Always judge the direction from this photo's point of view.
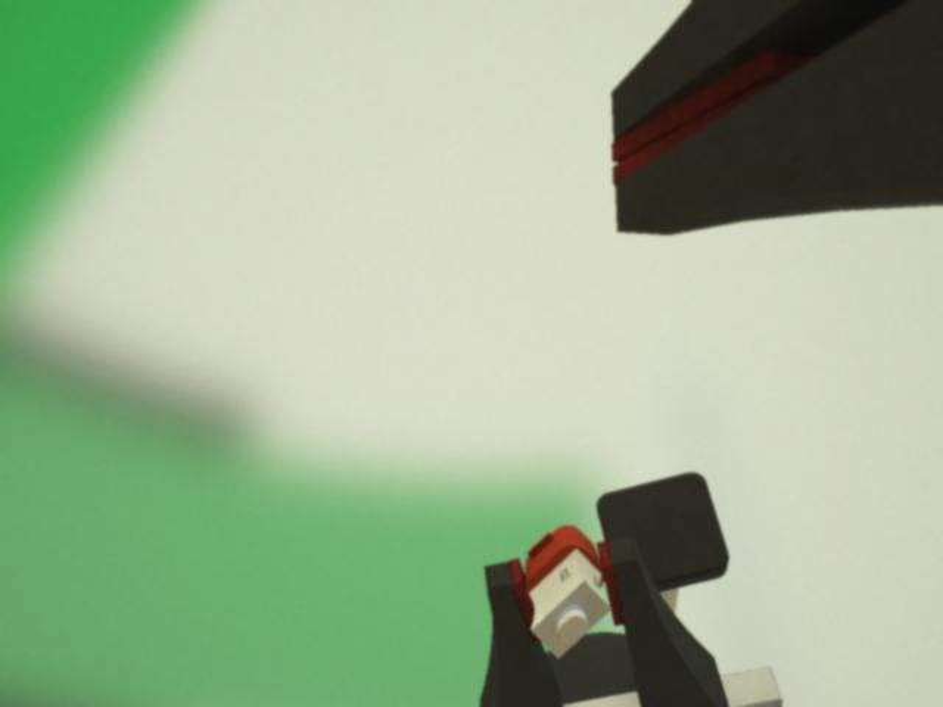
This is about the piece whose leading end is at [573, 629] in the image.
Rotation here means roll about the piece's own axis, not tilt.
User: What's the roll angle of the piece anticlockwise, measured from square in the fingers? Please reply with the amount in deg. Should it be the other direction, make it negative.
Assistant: 32
